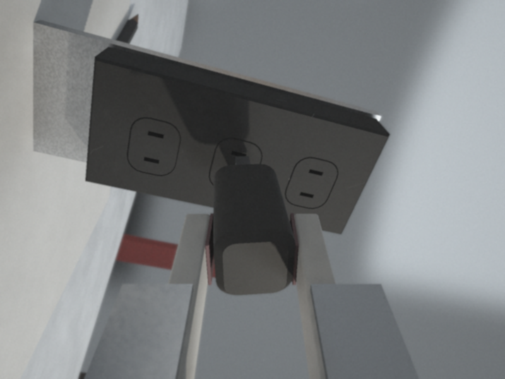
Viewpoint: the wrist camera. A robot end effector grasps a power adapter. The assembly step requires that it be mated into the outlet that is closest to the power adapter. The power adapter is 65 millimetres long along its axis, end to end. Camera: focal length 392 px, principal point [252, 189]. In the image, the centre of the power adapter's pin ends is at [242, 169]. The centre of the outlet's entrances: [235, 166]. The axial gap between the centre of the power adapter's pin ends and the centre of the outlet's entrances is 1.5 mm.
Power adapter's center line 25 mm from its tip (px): [246, 199]
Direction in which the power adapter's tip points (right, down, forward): [-0.09, -0.52, 0.85]
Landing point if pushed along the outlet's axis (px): [242, 168]
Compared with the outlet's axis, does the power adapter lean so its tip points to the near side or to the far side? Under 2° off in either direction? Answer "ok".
ok
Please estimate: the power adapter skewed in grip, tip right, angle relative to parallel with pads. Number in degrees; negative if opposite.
-5
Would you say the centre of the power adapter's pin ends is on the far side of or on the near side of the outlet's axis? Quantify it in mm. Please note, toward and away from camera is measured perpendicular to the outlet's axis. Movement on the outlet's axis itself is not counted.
Far side, 1.0 mm
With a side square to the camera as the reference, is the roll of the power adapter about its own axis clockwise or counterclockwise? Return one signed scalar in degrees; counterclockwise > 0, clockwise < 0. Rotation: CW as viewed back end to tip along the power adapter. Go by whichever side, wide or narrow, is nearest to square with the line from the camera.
-6
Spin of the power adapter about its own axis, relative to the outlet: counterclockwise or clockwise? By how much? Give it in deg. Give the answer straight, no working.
Counterclockwise, 16°
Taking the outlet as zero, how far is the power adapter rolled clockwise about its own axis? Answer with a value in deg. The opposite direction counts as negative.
-16
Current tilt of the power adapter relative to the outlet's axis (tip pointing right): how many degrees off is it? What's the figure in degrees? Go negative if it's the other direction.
-3
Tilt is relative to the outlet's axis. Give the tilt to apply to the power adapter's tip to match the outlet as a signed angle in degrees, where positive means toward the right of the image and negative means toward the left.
+3°
